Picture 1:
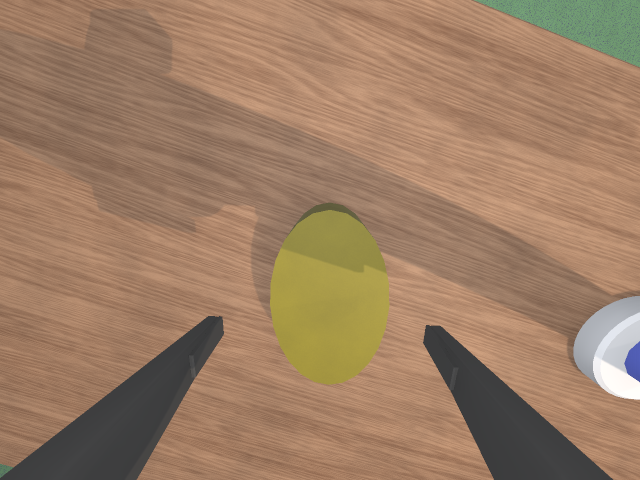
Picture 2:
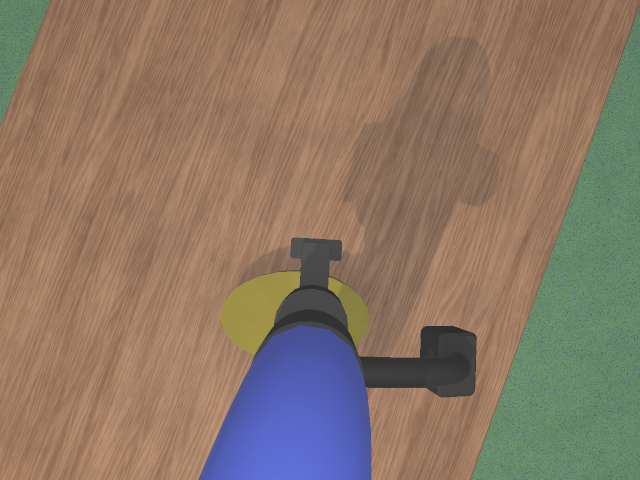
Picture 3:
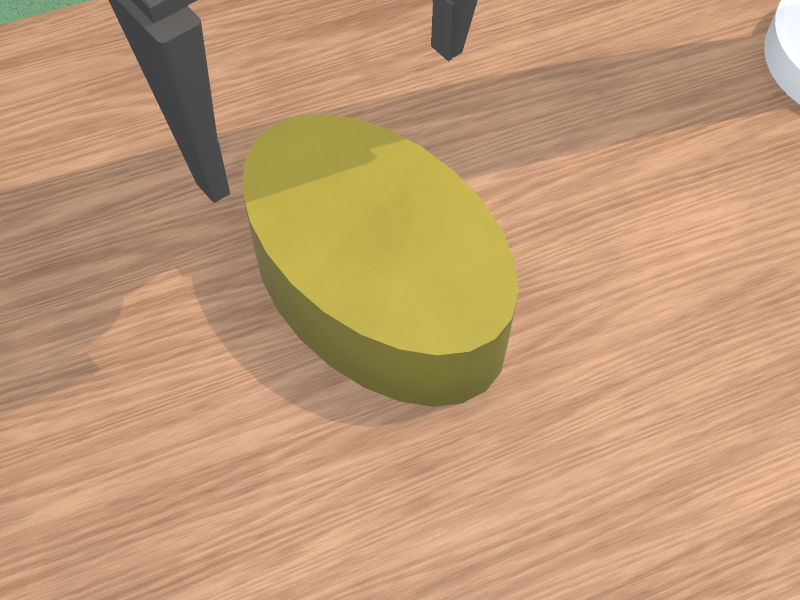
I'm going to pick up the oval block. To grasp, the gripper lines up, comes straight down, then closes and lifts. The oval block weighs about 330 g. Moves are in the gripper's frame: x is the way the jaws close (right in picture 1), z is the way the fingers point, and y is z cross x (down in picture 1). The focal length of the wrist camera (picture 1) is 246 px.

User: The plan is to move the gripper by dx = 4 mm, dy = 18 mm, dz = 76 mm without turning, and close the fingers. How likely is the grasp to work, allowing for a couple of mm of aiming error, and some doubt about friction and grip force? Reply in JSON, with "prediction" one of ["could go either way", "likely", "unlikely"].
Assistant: {"prediction": "likely"}

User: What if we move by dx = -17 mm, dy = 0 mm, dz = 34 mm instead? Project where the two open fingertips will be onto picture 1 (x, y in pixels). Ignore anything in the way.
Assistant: (219, 291) and (375, 297)

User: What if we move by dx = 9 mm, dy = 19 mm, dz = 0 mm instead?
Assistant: (244, 359) and (437, 368)

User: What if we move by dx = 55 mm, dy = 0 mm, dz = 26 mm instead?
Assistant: (335, 302) and (503, 309)

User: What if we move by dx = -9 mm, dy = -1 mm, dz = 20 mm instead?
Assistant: (222, 301) and (394, 308)
